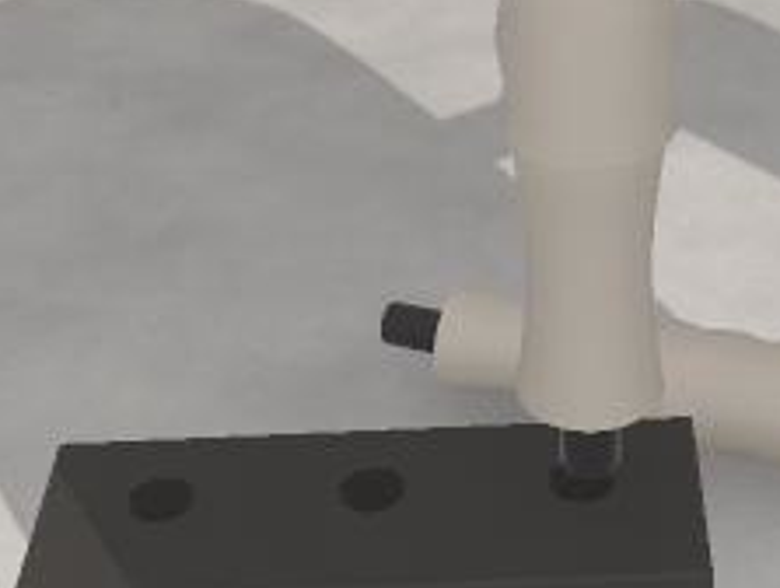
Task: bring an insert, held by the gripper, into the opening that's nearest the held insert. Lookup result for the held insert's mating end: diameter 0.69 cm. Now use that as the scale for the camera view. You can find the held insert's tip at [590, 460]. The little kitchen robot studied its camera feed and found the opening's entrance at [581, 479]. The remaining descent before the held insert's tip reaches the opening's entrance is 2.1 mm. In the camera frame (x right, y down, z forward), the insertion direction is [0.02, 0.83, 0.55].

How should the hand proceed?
Shift the insert 1.0 mm left and 0.9 mm closer to the camera. Then guide it straight in.
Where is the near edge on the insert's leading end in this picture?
[590, 480]
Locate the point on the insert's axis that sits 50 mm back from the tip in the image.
[588, 78]
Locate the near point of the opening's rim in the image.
[582, 501]
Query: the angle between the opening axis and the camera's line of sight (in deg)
50°
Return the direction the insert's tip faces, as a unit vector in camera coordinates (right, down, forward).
[0.00, 0.82, 0.57]
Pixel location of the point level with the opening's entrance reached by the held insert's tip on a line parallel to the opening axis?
[590, 474]
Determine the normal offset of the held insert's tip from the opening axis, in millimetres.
1.4 mm
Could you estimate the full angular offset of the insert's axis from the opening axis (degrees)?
2°
